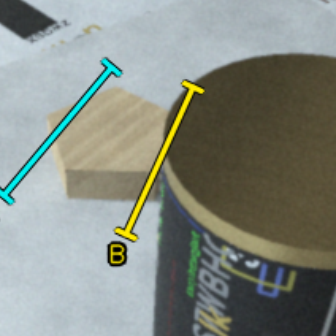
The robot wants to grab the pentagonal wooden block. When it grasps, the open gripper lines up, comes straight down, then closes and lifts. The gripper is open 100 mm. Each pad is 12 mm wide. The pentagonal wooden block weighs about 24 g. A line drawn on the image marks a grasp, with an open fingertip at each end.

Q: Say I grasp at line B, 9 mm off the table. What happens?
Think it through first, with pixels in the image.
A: Open fingertips: [126, 234] and [193, 87]
Way in: clear.
The fingers overlap it by 8 mm from their tips.
Width at the pads: 42 mm
Once gripped, the pads press on it about 20° from head-on.
Weight: about 24 g
Center of mass: [113, 145], 23 mm horizontally from the middle of where it's gripped
The pads can hold that.
Answer: It's held firmly, and lifts cleanly.
